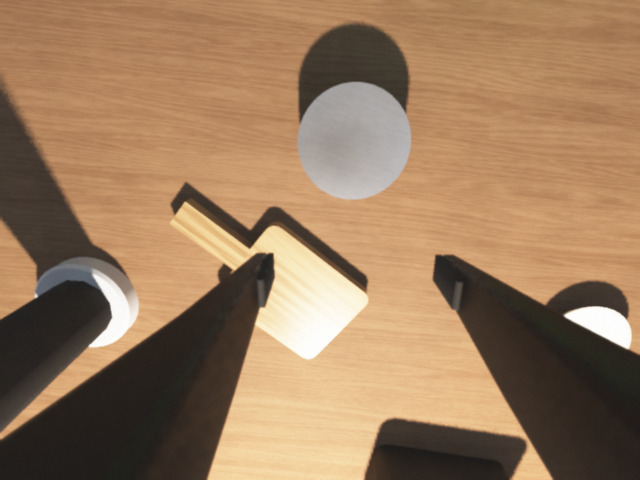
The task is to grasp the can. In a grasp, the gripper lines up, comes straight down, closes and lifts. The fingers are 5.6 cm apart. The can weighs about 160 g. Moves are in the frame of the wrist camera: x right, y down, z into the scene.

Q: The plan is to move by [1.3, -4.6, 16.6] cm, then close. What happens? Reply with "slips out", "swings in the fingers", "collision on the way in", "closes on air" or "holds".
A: slips out
